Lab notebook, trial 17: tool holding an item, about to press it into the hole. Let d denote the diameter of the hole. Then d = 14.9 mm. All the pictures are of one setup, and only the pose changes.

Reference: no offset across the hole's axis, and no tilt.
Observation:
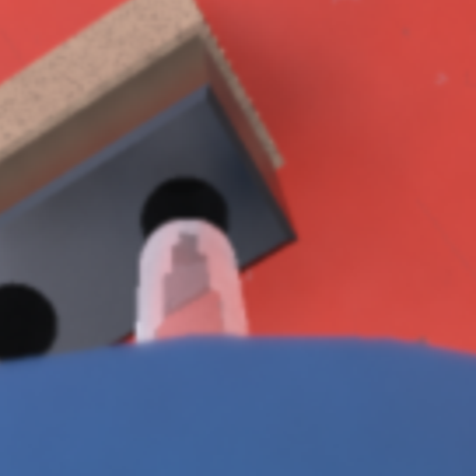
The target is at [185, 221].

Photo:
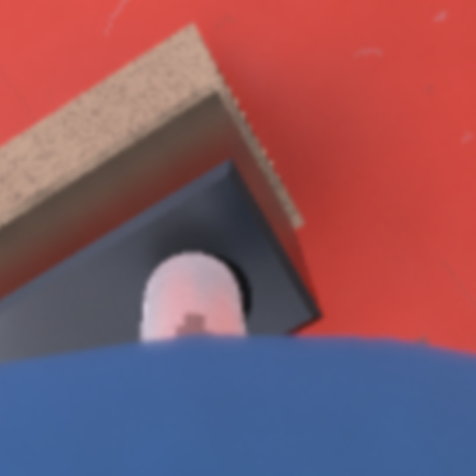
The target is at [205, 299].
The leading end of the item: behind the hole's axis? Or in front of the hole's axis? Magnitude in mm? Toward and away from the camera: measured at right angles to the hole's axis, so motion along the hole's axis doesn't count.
4.0 mm in front
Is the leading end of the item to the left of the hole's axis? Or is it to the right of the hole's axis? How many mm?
2.1 mm left
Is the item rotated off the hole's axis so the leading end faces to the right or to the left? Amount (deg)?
0 degrees
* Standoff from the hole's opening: 12.1 mm

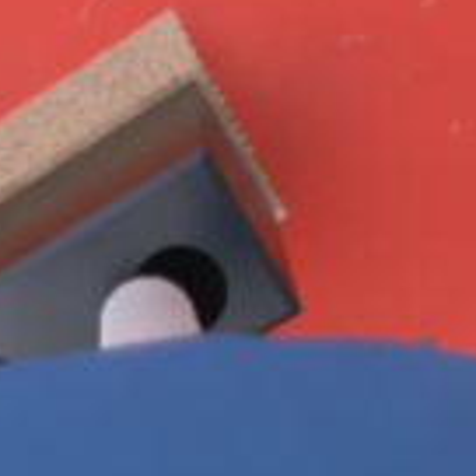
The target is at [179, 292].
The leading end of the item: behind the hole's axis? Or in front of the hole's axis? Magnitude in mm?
3.4 mm behind
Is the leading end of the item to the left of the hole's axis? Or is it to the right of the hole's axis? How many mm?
4.9 mm left
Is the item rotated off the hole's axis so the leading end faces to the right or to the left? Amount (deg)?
3 degrees left
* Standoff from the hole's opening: 4.2 mm

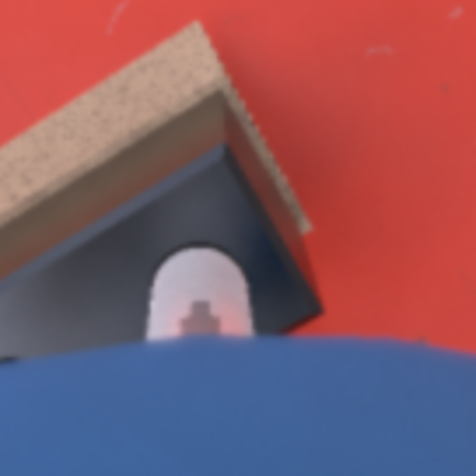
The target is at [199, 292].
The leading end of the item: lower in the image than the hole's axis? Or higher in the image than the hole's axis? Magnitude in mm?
0.1 mm lower
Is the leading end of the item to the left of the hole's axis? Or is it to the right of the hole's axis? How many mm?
0.1 mm right
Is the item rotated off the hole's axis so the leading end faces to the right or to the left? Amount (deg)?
0 degrees
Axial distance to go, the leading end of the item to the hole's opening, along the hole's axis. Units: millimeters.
Unclear from nearly end-on: probably 0 to 9 mm. A side view would settle it.

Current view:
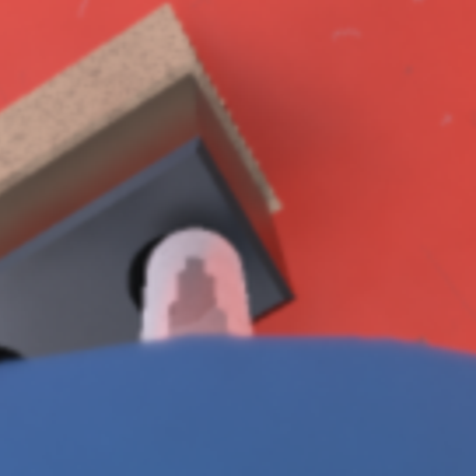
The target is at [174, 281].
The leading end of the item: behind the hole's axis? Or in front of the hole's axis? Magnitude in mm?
3.2 mm in front
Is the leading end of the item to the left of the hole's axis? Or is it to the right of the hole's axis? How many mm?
3.1 mm right
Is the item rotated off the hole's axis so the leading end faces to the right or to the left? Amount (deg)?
1 degree right
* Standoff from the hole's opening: 8.4 mm

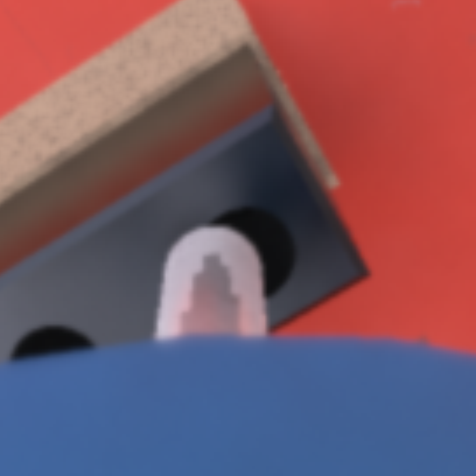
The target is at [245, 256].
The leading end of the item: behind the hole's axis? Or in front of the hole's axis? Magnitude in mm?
1.1 mm behind
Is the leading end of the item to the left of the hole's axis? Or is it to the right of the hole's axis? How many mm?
5.2 mm left
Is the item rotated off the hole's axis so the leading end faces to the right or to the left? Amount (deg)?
2 degrees right
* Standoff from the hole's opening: 1.4 mm

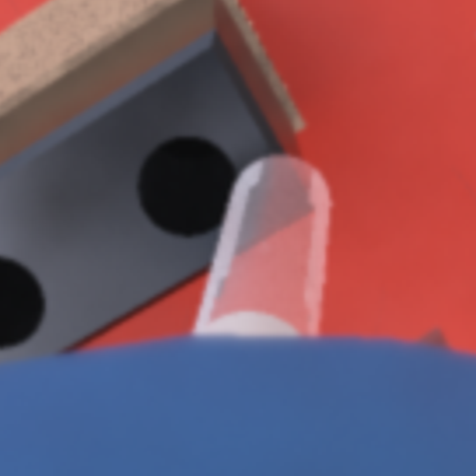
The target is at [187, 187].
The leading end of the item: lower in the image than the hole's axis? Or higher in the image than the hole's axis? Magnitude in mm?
1.3 mm lower
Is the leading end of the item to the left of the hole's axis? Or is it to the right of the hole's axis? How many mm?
13.5 mm right
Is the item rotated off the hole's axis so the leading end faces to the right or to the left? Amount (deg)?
6 degrees right
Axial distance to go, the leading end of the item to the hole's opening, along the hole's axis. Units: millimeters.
Unclear from nearly end-on: probably 0 to 12 mm. A side view would settle it.

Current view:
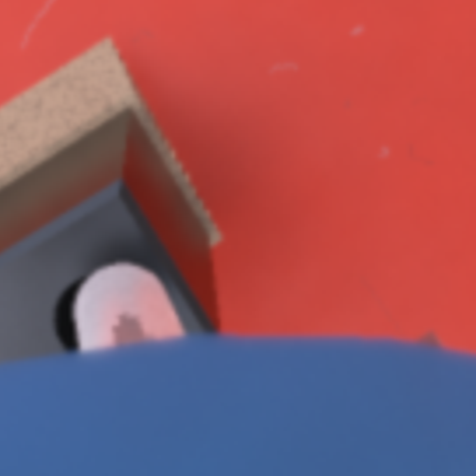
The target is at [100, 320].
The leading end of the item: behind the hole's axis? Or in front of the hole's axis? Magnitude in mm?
4.9 mm in front
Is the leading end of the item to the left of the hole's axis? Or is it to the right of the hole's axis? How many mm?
3.1 mm right
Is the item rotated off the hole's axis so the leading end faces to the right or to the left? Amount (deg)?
5 degrees left
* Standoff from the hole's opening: 8.6 mm
